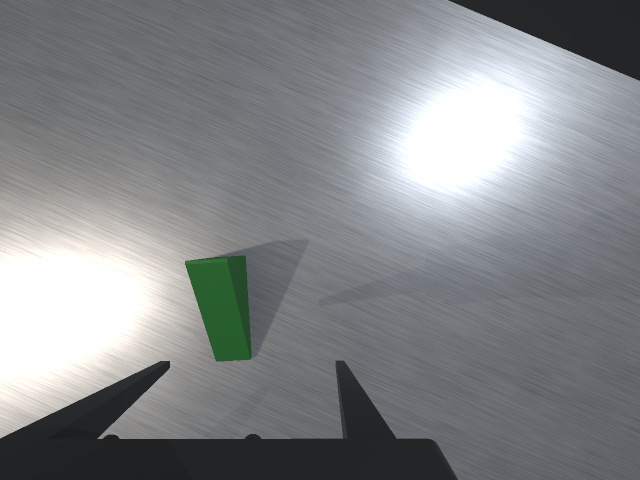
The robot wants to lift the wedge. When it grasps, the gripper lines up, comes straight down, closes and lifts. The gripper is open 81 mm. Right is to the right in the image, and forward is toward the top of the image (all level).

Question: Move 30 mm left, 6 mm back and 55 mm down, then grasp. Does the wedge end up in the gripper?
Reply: Yes
